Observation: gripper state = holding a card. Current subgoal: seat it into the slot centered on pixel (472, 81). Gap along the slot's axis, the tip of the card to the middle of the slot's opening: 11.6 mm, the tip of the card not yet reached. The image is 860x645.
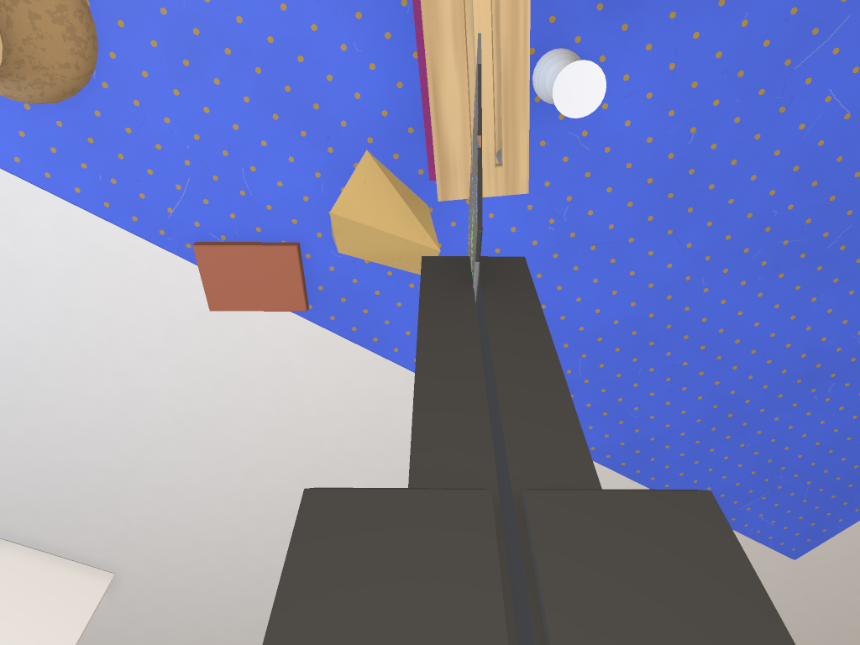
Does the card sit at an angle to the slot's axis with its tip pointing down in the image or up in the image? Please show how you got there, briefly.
Tip at (474, 126)
50 mm back along its center line: (473, 226)
If it were straight, that would be at (488, 170)
The difference has a component of 58.7 px down in the image
At about 4.07 px/mm, that's 58.7 / 4.07 = 14.4 mm
Its rear end leans asin(14.4 / 50) = 17° that way, so its tip points up in the image
Final answer: up

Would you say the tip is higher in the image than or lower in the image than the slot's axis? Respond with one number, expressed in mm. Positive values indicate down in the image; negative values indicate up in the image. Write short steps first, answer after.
Tip at (474, 126), slot at (472, 81)
Gap along the axis ≈ 11.6 mm
Pushed straight in, it lands at (472, 119)
Its miss has a component of 38.2 px down in the image
Scale that way ≈ 3.32 px/mm
Offset = 38.2 / 3.32 = 11.5 mm
Final answer: 11.5

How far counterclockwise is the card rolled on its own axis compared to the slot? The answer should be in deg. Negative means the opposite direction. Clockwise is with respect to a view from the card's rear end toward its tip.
-5

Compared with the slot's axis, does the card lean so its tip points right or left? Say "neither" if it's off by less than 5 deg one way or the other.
neither
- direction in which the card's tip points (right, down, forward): [0.06, -0.76, 0.65]
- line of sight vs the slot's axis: 8 deg
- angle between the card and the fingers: 16 deg
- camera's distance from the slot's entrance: 18.5 cm
